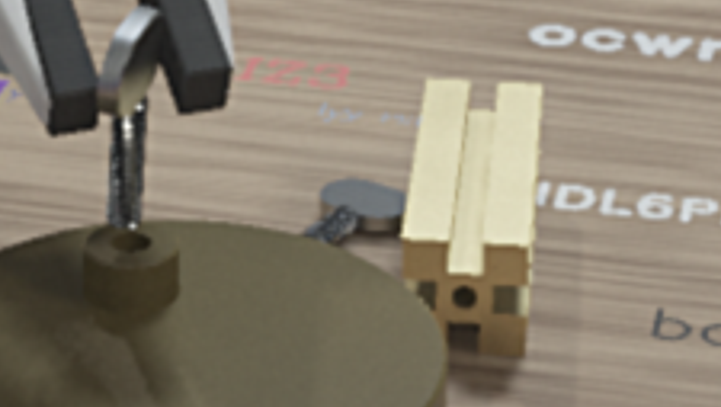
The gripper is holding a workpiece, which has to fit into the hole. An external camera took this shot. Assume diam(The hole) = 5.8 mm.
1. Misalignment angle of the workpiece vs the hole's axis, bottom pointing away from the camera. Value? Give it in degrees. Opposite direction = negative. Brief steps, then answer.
If it were straight, the workpiece would be seen about 63° from end-on
It's seen about 53° from end-on
Its back end leans 63 - 53 = 10° nearer to the camera, so its bottom points further from the camera
=> 10
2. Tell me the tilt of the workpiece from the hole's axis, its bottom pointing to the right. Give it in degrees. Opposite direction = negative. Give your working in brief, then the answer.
Bottom at x=123, y=218
30 mm back along its center line: x=134, y=33
If it were straight, that would be at x=120, y=14
The difference has a component of 13.5 px to the right
At about 7.64 px/mm, that's 13.5 / 7.64 = 1.8 mm
Its back end leans asin(1.8 / 30) = 3° that way, so its bottom points to the left
=> -3
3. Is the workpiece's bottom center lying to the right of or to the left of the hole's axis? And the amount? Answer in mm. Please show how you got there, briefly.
Bottom at x=123, y=218, hole at x=131, y=242
Gap along the axis ≈ 4.0 mm
Pushed straight in, it lands at x=124, y=245
Its miss has a component of 7.0 px to the left
Scale that way ≈ 7.38 px/mm
Offset = 7.0 / 7.38 = 0.9 mm
=> left, 0.9 mm
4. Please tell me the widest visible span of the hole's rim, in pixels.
42 px
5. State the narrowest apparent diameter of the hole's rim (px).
20 px
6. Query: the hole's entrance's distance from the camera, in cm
42.2 cm
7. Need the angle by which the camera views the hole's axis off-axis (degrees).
62 degrees
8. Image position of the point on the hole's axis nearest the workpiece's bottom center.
x=130, y=215
